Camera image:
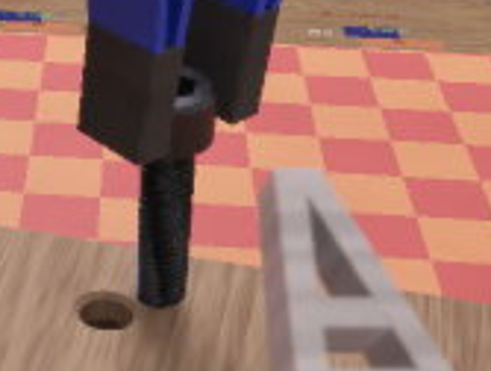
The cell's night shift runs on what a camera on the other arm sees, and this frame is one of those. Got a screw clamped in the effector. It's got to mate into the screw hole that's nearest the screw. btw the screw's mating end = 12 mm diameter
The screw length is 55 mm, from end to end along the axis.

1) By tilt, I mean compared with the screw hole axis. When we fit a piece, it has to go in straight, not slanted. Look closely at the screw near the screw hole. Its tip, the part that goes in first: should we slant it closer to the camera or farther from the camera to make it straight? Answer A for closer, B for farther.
A
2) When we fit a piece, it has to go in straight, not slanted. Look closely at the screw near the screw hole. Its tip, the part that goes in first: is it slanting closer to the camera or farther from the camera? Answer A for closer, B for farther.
B
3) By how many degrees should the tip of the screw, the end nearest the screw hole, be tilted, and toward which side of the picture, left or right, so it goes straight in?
2.5° to the left
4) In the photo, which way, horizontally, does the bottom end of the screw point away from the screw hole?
Right
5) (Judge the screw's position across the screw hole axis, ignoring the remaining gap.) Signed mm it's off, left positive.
-12 mm
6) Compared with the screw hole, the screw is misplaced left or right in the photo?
Right
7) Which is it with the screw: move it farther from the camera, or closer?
Move it closer to the camera, 6 mm.
